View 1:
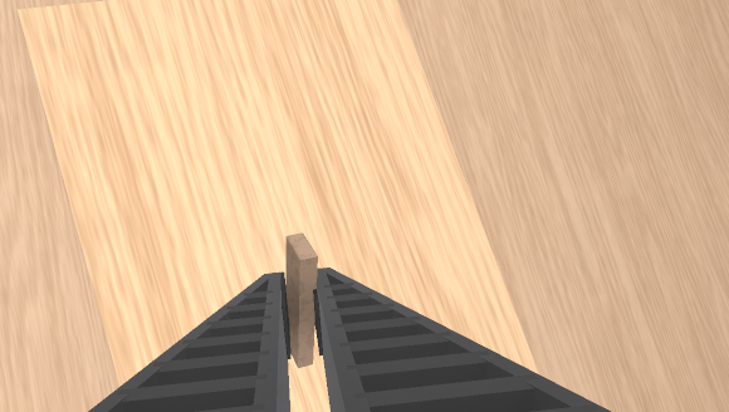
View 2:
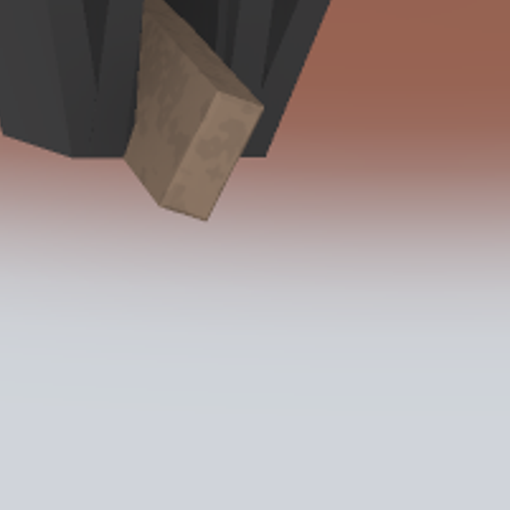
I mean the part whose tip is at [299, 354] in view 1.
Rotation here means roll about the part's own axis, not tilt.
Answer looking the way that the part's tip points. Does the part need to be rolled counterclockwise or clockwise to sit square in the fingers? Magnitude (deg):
clockwise, 16°
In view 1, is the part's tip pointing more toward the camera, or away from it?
away
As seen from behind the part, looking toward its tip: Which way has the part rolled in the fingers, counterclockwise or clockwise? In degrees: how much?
counterclockwise, 16°
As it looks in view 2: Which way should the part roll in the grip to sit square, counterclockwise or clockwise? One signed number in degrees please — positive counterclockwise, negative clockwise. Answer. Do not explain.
16
